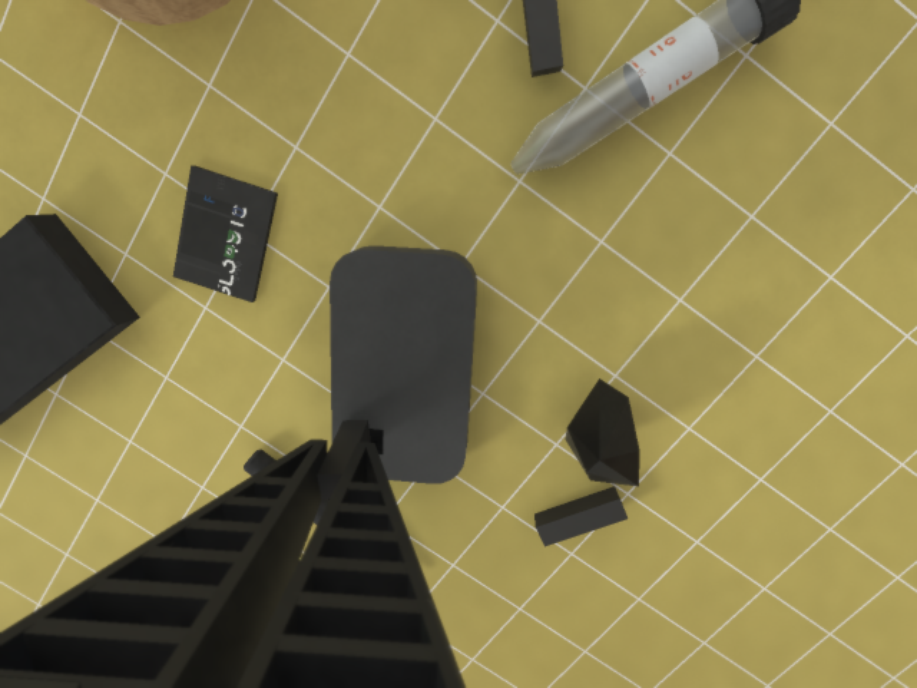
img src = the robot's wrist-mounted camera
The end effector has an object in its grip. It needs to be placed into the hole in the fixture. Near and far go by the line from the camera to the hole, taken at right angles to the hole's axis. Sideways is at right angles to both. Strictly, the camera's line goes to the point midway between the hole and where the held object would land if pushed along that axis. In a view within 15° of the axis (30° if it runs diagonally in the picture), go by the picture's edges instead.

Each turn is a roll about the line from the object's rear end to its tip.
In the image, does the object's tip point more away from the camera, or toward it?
Away
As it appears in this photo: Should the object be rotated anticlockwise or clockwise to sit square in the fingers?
Clockwise
